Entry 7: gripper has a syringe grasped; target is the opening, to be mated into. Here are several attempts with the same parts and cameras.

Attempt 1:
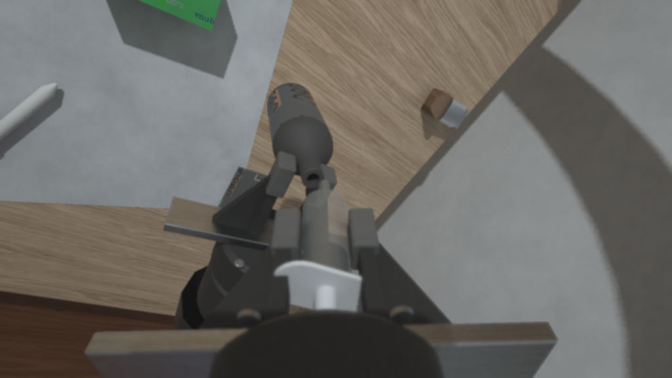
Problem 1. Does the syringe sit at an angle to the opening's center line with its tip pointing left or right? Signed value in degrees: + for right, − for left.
11
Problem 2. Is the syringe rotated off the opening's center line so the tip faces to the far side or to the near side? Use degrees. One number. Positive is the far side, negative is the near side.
-3
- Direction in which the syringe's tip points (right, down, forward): [-0.03, -0.60, 0.80]
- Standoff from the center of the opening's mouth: 7.0 mm

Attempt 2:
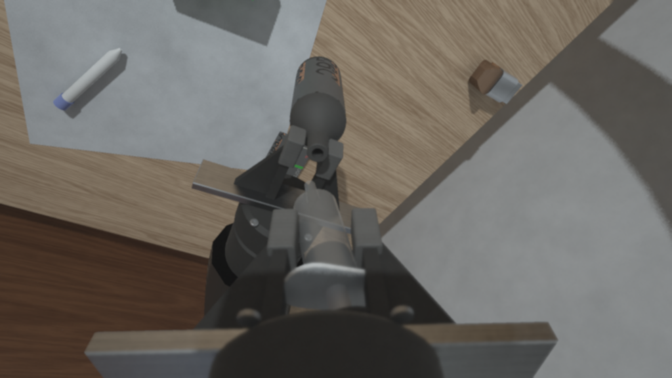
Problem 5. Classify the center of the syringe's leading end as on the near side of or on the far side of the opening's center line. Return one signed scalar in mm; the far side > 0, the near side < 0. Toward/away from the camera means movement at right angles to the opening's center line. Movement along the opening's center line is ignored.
0.2
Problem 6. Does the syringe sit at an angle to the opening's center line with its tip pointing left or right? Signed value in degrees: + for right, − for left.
-10
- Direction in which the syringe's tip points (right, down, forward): [-0.20, -0.59, 0.78]
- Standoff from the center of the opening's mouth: 26.7 mm

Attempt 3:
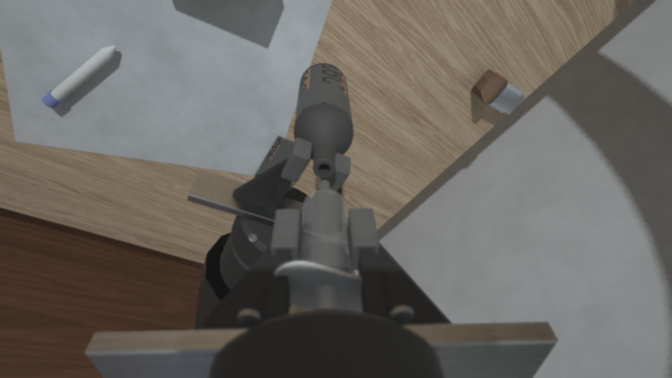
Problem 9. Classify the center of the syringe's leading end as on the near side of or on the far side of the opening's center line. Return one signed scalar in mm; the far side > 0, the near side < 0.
0.0
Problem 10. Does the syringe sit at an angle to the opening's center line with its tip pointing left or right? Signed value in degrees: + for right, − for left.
0
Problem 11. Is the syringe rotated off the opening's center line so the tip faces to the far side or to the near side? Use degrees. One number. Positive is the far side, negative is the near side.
0
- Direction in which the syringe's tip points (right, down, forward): [-0.03, -0.60, 0.80]
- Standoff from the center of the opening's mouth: 11.9 mm

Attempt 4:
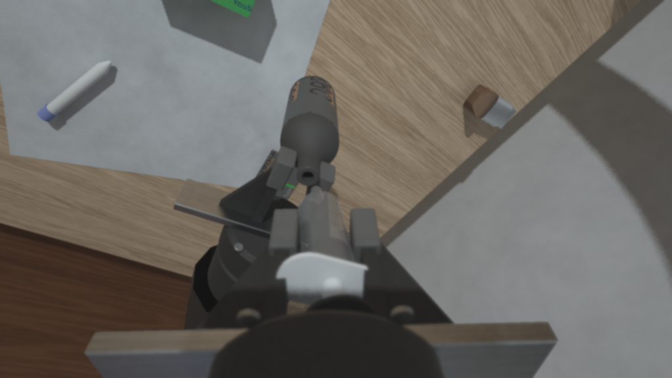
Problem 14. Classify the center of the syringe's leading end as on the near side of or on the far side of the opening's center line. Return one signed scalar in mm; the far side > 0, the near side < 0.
-0.4
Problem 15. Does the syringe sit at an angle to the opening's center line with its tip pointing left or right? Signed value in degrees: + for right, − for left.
-6
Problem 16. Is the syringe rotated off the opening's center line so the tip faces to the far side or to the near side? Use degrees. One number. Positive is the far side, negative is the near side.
4
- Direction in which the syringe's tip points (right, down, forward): [-0.13, -0.51, 0.85]
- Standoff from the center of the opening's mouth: 11.8 mm

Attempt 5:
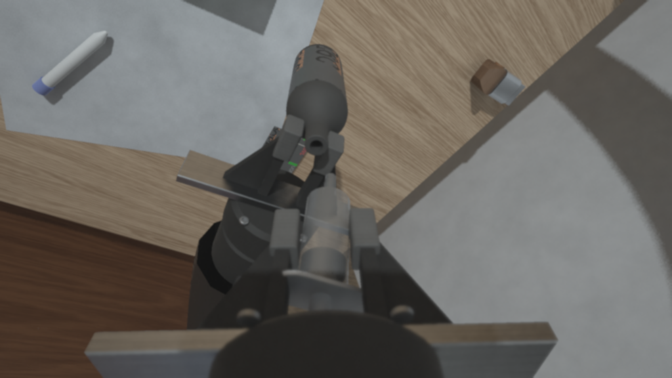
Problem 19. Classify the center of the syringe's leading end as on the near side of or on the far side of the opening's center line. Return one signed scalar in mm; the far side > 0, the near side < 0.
8.3
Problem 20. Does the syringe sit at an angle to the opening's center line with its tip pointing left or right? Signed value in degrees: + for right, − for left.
4
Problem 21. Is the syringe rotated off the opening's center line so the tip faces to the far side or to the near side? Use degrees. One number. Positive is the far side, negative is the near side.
-8
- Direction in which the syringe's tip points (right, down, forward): [0.05, -0.70, 0.72]
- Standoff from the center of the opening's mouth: 13.0 mm

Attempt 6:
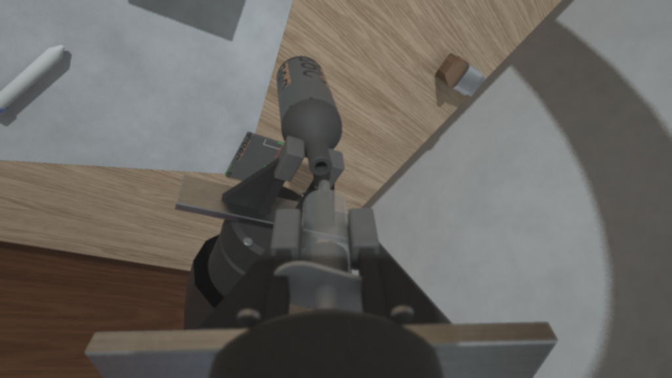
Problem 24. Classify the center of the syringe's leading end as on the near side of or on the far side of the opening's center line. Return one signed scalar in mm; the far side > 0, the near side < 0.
1.8
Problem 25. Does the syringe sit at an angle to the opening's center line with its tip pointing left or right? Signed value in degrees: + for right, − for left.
7
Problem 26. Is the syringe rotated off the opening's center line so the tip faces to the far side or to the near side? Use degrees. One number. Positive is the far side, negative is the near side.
3
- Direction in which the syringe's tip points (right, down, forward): [-0.03, -0.60, 0.80]
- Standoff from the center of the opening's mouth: 11.0 mm

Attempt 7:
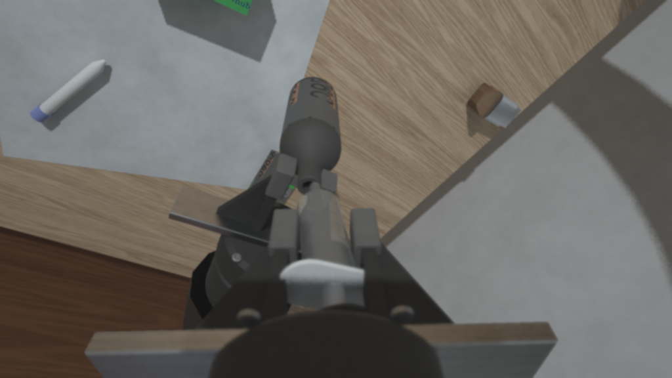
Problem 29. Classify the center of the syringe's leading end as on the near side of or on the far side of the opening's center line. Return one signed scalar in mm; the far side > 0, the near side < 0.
-1.7
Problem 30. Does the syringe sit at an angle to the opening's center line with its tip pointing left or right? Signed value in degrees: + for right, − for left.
-6
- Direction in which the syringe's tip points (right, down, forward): [-0.15, -0.57, 0.81]
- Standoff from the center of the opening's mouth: 1.9 mm
